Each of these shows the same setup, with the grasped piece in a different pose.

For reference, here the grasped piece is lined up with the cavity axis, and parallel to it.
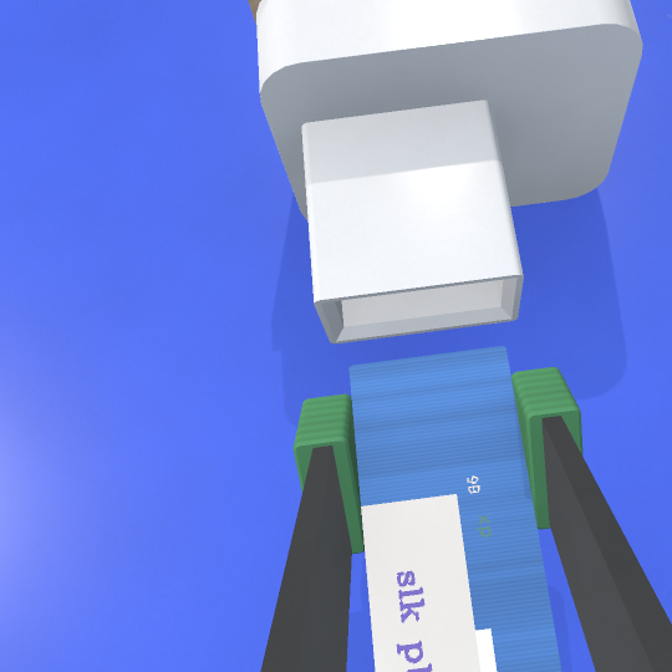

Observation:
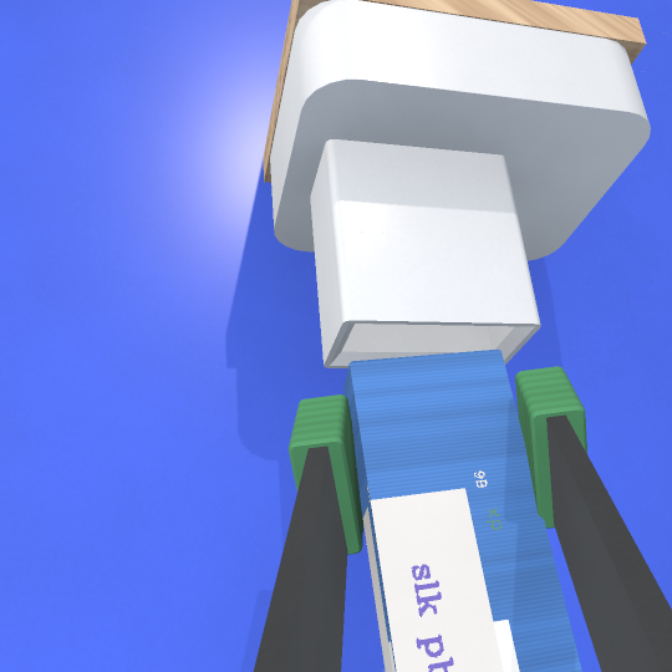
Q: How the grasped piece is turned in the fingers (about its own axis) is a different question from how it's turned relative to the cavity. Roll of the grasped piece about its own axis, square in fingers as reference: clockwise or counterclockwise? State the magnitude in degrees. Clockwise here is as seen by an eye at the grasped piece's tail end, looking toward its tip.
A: 14° clockwise

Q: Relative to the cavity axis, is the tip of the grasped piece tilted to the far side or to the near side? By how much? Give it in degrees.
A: 2° to the far side

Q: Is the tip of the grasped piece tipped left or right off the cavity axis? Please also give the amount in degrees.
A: 3° left
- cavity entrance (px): (431, 346)

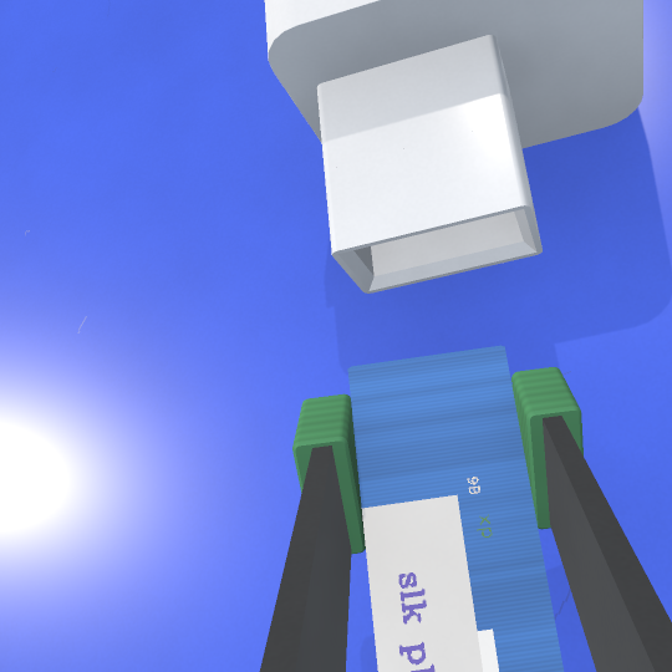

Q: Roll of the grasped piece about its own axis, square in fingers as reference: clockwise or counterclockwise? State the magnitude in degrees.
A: 0°

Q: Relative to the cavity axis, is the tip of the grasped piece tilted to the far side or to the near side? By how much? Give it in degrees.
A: 0°

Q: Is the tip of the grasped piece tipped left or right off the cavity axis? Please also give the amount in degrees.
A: 0°
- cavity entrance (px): (440, 253)
